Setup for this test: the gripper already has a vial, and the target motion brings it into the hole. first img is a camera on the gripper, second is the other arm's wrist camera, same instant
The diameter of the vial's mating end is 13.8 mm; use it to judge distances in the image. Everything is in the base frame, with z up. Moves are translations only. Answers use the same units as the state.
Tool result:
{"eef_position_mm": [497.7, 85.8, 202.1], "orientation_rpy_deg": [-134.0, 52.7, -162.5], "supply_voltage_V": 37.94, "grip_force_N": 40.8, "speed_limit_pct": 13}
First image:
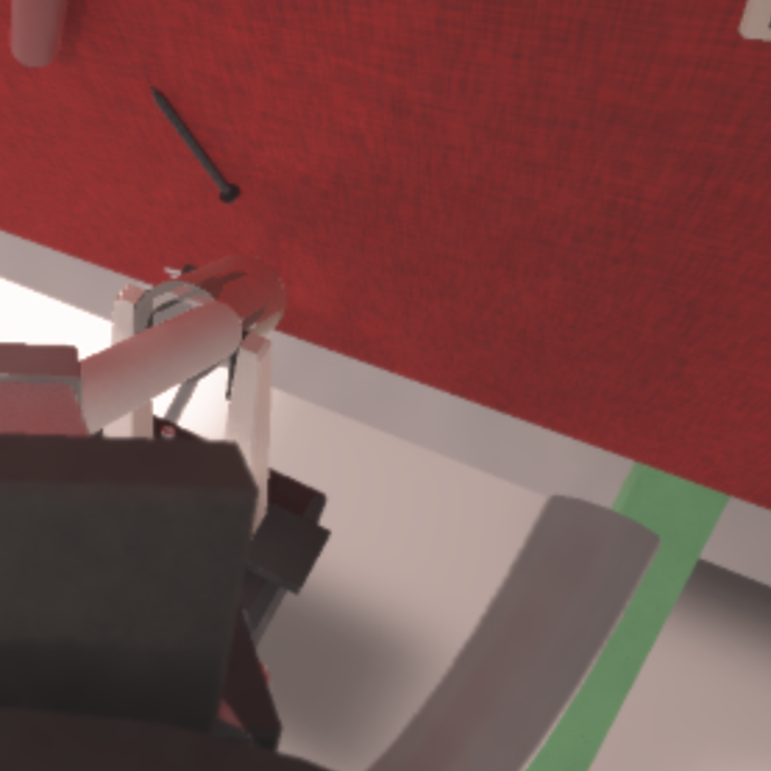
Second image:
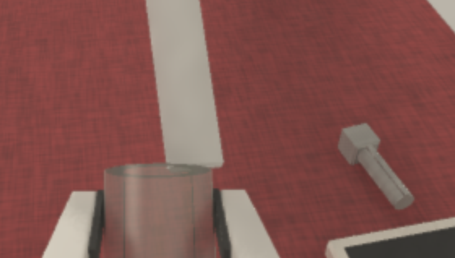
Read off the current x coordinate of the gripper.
497.7

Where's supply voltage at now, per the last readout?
37.94 V

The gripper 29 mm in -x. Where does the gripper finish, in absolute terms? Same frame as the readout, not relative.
[468.7, 85.8, 202.1]
